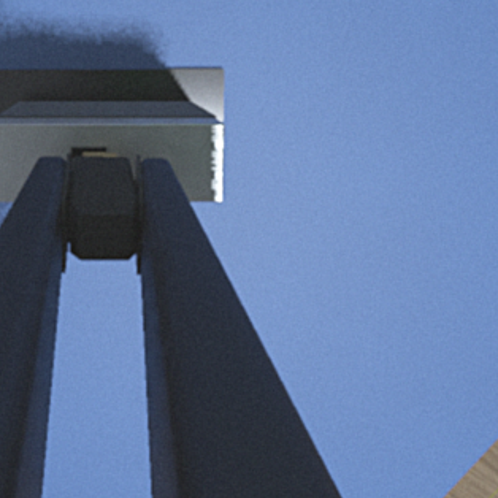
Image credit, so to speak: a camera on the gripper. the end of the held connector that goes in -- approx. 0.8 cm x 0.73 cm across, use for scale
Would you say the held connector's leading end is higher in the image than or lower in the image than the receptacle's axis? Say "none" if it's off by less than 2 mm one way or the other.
none
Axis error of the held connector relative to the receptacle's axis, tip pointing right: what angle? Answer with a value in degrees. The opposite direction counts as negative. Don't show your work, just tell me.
-1
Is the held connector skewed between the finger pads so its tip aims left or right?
Left
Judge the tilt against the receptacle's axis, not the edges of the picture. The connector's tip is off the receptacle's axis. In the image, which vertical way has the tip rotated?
Up
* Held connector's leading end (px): (99, 166)
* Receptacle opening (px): (88, 163)
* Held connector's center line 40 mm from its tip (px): (103, 223)
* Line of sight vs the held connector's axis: 16°
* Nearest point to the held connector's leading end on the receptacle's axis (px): (88, 165)
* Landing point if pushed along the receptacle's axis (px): (99, 164)
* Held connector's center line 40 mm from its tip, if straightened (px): (98, 200)
